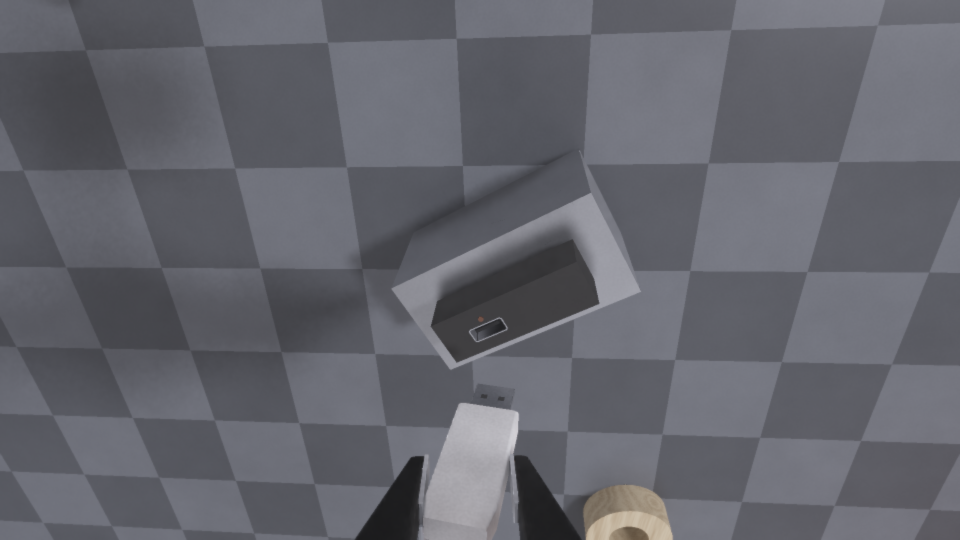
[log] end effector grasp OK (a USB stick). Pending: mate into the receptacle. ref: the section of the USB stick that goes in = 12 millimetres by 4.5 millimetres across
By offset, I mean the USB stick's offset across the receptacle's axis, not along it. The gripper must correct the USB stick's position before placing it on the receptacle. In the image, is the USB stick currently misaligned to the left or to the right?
To the right
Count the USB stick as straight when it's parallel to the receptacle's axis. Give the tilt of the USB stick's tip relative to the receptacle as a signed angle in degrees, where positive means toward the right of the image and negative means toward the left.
+8°
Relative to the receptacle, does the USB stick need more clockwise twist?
No.
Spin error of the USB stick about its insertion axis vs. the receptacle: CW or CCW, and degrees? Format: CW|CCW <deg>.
CW 30
